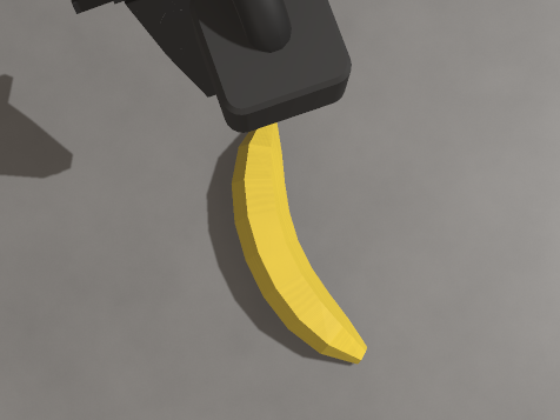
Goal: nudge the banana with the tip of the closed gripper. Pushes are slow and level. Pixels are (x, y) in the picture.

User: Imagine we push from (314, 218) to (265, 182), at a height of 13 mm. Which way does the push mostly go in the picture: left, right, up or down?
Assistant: left

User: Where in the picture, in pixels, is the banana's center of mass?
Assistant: (281, 246)

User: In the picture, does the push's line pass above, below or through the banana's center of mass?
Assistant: Above it

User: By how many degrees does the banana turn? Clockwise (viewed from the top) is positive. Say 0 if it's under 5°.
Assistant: -16
